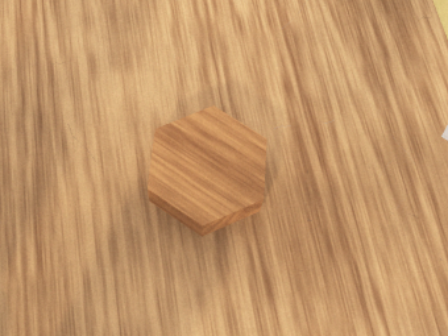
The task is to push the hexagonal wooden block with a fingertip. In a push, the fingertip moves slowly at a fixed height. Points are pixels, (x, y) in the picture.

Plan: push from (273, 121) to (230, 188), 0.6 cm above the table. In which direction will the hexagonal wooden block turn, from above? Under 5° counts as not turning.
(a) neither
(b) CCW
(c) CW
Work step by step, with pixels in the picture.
In the picture, it goes mostly down.
The center of mass is at (207, 170).
The push's line passes right of the center of mass.
Pushing down, right of the center of mass, turns it clockwise.
Answer: c
